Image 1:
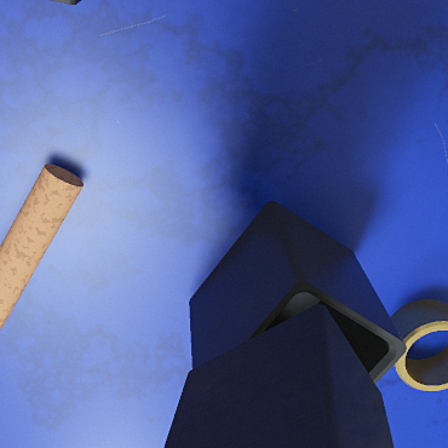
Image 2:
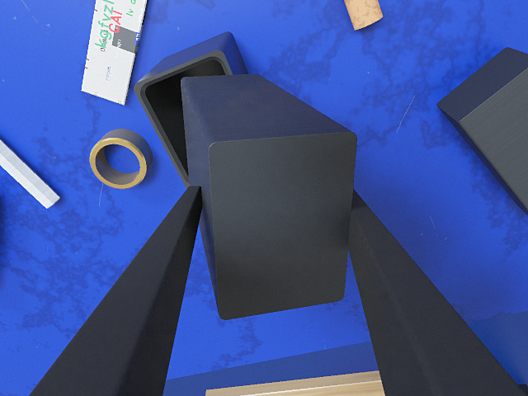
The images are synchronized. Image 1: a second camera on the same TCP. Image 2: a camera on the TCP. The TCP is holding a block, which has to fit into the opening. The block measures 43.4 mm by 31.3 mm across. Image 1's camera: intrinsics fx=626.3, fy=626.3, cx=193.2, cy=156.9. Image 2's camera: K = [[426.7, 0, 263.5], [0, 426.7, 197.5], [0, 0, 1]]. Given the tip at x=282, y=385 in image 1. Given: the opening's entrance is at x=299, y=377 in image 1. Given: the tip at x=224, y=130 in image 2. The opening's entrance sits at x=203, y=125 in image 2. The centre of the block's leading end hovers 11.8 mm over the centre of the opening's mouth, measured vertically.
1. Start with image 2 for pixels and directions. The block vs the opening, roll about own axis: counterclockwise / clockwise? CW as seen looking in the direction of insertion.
Clockwise
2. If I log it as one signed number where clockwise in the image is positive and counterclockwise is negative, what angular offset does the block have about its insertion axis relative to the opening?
21.3°
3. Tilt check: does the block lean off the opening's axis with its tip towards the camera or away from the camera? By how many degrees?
8.9 degrees away
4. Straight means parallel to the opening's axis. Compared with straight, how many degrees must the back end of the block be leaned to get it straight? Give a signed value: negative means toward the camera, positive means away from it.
+8.9°
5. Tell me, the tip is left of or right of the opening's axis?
Right
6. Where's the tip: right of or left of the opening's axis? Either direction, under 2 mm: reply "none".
Right
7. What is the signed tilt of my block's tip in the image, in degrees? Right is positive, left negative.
-11.3°
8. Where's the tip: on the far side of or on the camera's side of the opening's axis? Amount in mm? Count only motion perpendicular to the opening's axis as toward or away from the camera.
5.2 mm to the camera's side
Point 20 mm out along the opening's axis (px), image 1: x=313, y=428
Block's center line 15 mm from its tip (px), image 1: x=281, y=418
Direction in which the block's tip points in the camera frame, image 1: [0.16, -0.19, 0.97]
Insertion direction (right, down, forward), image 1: [-0.03, -0.34, 0.94]
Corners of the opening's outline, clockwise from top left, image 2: x=140, y=89, x=217, y=57, x=260, y=158, x=190, y=183
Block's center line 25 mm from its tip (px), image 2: x=234, y=148
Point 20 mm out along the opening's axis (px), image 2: x=196, y=142
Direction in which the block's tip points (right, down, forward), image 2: [-0.23, -0.39, 0.89]
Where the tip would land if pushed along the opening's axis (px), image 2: x=226, y=121
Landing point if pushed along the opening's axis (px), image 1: x=275, y=357
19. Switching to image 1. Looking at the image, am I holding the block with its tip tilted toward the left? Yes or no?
No
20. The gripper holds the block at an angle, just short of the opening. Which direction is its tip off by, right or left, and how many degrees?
Right, 8.5 degrees
